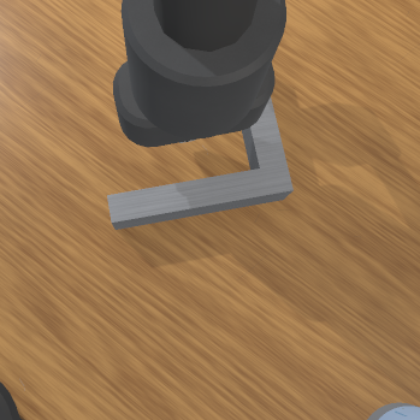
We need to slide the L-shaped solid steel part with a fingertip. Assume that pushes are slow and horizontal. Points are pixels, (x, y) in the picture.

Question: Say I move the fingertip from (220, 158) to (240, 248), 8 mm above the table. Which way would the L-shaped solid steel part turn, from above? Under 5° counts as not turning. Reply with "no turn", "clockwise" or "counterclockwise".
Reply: no turn
